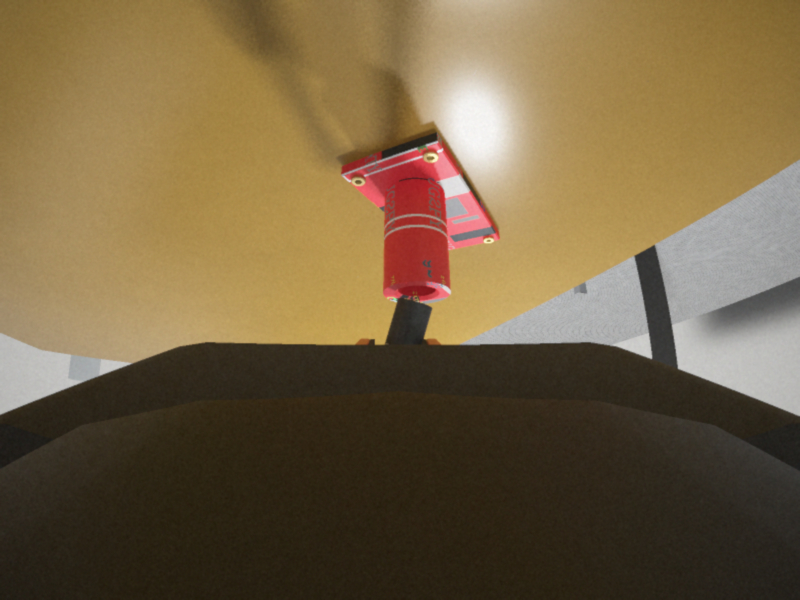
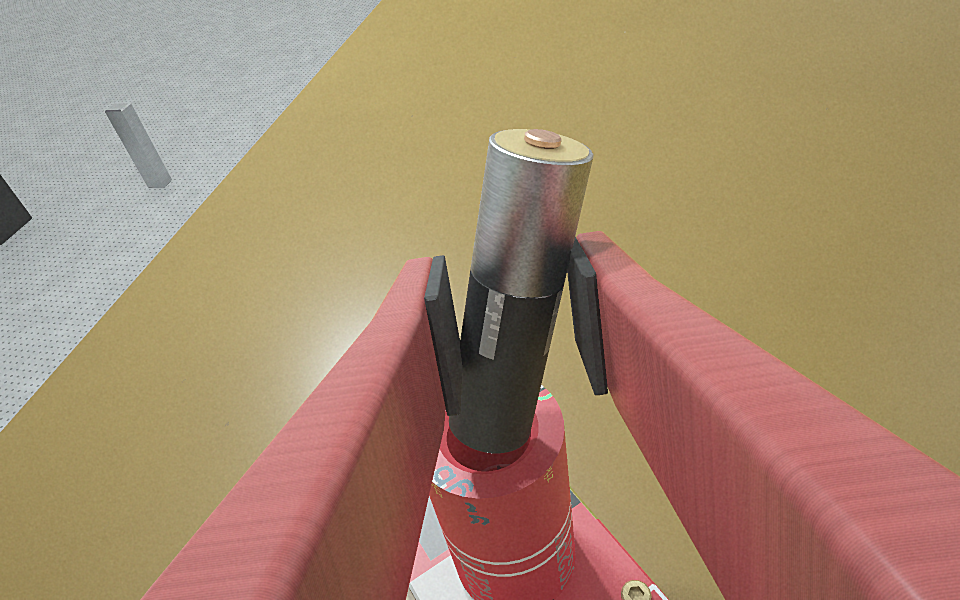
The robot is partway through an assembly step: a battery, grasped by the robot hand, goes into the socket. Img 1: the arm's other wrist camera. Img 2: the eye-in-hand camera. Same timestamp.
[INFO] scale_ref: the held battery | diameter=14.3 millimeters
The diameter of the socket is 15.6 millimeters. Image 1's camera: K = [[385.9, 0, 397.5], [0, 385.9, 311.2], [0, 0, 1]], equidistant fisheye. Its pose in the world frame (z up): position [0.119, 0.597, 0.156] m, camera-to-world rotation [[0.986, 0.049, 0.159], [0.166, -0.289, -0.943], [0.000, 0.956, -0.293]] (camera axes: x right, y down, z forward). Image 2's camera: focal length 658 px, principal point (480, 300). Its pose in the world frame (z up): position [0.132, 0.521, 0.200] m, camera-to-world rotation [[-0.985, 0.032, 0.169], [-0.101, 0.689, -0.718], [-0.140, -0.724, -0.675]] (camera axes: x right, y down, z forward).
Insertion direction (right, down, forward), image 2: [0.14, 0.72, 0.68]
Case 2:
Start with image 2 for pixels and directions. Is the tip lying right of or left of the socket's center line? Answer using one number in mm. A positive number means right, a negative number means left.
0.5
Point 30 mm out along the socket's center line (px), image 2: (461, 311)
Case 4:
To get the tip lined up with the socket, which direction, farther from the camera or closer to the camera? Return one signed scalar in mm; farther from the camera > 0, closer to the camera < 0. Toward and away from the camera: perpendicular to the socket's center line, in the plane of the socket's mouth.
2.9
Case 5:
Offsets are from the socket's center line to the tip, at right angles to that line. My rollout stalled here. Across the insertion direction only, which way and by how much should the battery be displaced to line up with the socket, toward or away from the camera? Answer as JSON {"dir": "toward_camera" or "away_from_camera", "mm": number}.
{"dir": "away_from_camera", "mm": 2.9}
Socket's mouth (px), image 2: (487, 429)
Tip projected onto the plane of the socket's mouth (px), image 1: (415, 291)
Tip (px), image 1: (415, 302)
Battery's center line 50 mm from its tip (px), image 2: (541, 143)
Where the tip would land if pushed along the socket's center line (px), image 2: (492, 441)
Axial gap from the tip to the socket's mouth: 4.8 mm
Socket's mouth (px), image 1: (416, 293)
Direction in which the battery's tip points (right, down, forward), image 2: [-0.13, 0.86, 0.50]
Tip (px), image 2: (489, 425)
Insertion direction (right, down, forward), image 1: [0.00, -0.96, 0.29]
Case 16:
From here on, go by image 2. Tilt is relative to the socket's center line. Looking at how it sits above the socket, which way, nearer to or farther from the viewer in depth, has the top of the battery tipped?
Away from the viewer
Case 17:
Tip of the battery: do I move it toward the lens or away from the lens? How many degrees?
Away from the lens, 10°
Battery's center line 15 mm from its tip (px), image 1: (404, 338)
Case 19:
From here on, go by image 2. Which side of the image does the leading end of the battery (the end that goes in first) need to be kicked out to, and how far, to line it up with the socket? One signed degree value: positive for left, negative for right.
-18°
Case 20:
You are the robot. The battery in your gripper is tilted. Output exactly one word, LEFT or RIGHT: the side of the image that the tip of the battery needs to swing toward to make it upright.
RIGHT
